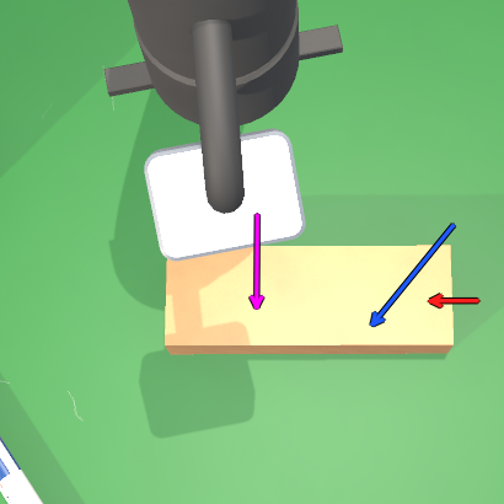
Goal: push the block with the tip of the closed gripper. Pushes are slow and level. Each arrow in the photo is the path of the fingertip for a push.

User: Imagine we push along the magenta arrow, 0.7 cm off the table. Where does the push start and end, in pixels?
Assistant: From [257, 215] to [256, 307]

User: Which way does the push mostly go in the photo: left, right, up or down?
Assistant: down

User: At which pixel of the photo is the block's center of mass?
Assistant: [308, 300]

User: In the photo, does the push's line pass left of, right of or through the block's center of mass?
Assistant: Left of it

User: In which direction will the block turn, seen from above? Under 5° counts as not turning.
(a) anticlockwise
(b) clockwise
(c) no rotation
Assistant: a
